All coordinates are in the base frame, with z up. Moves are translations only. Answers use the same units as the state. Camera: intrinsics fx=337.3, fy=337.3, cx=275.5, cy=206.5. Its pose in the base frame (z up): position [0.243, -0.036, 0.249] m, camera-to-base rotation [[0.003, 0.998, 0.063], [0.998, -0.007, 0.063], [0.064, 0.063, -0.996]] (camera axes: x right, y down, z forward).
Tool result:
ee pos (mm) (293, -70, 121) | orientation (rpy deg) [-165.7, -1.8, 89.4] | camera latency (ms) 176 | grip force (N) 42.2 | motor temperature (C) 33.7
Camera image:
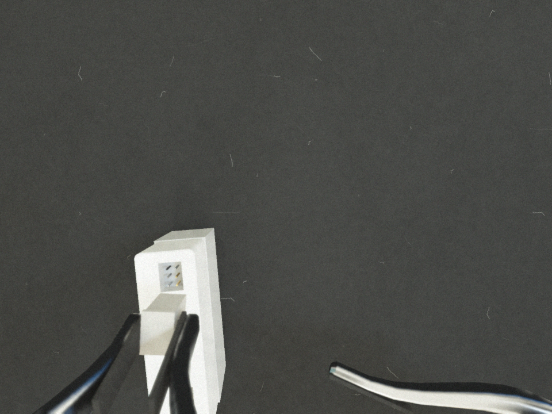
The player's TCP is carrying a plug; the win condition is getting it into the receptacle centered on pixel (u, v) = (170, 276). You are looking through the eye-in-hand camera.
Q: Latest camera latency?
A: 176 ms
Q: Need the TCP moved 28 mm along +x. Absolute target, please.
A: (321, -70, 121)
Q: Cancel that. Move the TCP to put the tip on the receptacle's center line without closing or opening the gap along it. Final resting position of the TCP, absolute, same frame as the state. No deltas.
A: (286, -77, 121)
